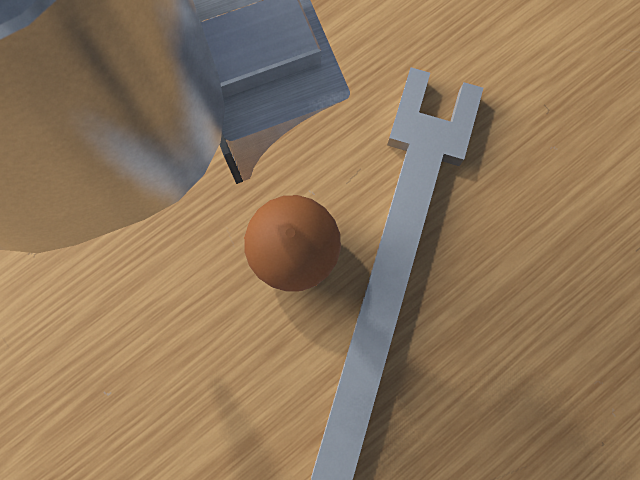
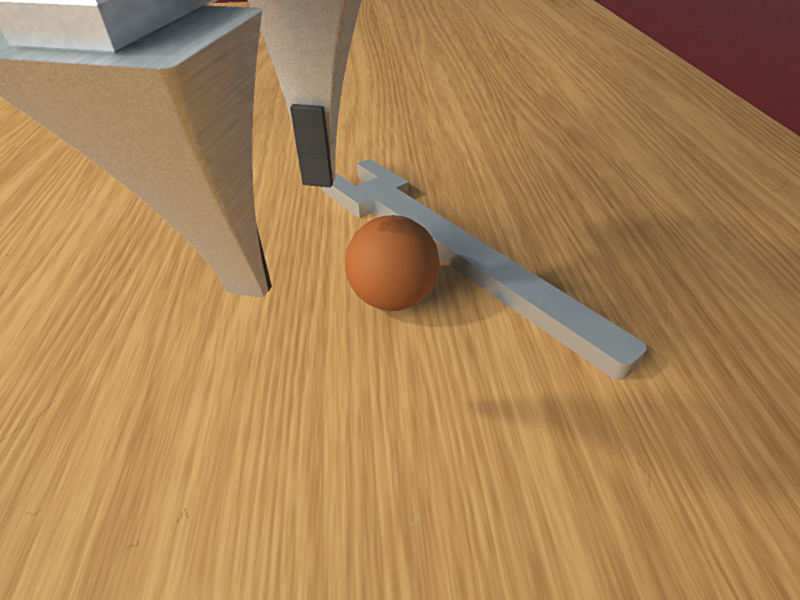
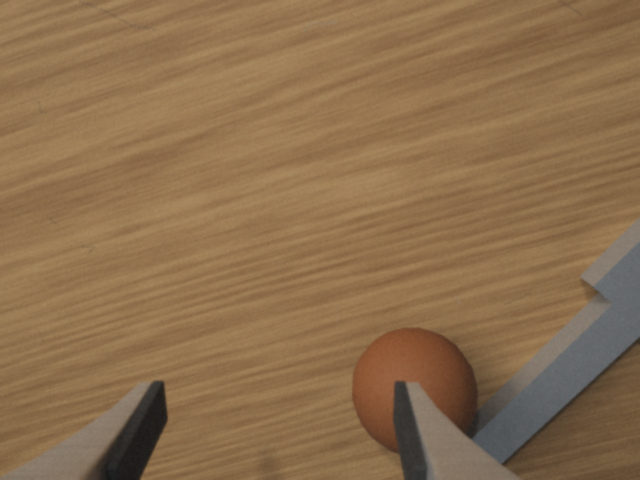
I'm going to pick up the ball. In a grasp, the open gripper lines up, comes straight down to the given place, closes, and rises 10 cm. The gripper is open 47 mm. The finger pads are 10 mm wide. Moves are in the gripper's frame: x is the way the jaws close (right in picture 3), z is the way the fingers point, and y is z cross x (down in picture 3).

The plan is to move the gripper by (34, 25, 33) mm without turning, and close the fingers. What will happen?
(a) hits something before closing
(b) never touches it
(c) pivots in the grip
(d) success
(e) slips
d

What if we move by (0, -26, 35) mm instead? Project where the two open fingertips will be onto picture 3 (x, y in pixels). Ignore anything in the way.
(198, 232) and (380, 232)

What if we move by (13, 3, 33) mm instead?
(252, 338) and (426, 338)

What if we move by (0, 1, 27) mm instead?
(198, 342) and (381, 342)

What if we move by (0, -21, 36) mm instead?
(200, 247) and (379, 247)
